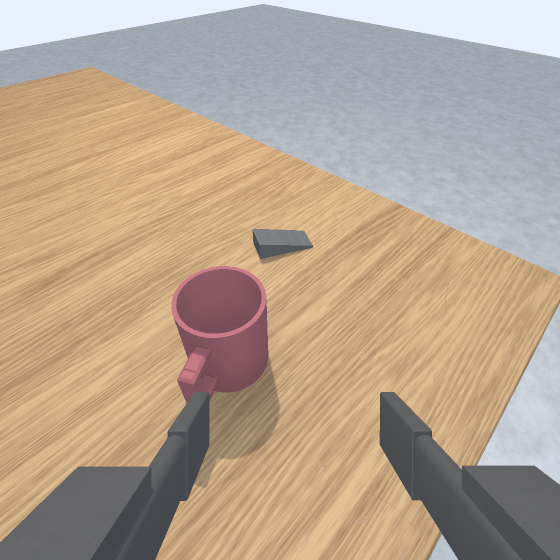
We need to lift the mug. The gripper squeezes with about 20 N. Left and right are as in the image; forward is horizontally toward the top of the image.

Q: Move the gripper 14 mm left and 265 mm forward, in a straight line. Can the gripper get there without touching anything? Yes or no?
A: Yes
